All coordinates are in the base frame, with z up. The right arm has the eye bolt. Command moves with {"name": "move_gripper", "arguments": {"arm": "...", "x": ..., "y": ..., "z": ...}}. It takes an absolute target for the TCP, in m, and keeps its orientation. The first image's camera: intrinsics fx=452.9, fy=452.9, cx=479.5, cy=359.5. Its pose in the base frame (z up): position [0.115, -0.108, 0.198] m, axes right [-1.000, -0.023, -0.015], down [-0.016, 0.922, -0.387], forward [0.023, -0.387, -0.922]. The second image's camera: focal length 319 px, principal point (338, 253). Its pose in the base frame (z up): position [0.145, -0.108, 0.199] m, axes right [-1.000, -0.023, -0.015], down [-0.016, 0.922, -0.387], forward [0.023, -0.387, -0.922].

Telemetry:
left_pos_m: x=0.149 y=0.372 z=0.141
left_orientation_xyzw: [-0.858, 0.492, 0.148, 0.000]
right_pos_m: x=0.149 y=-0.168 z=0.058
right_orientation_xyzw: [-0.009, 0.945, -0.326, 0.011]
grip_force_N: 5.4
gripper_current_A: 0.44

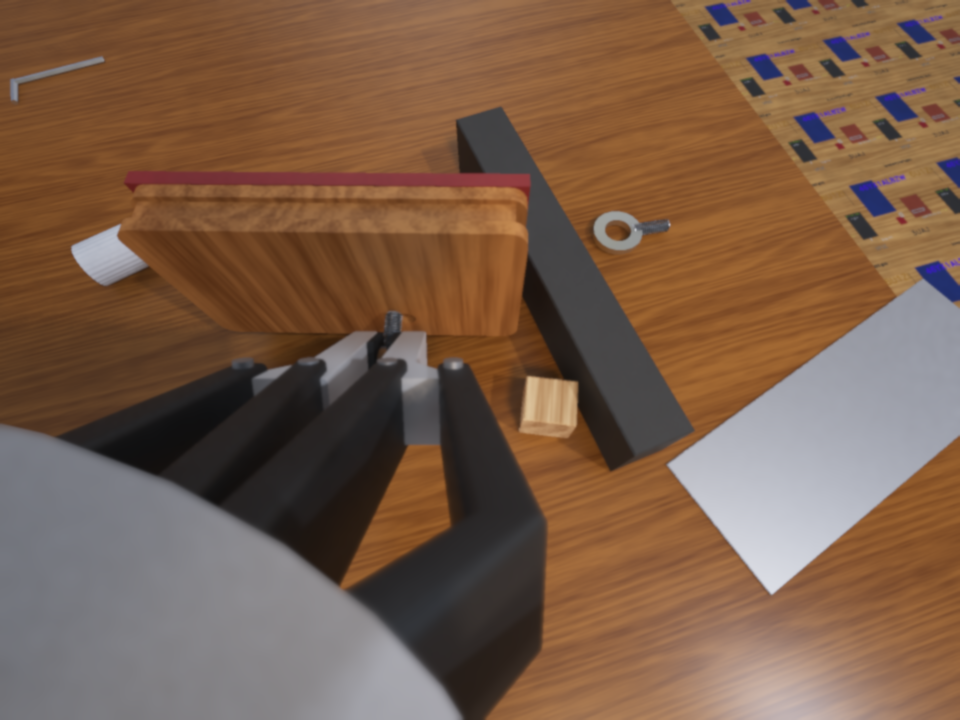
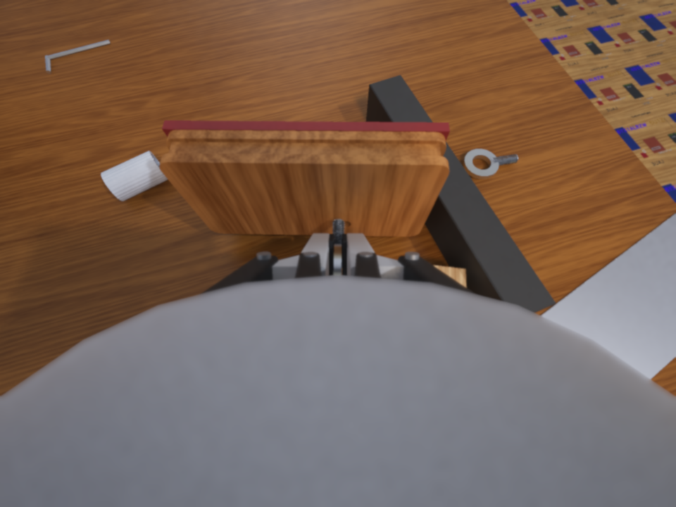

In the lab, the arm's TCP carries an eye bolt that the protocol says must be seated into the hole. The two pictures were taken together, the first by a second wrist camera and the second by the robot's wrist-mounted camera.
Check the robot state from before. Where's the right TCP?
x=0.149 y=-0.168 z=0.058

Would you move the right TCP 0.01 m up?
{"name": "move_gripper", "arguments": {"arm": "right", "x": 0.149, "y": -0.168, "z": 0.068}}

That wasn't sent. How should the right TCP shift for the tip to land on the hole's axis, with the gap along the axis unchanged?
{"name": "move_gripper", "arguments": {"arm": "right", "x": 0.146, "y": -0.168, "z": 0.051}}
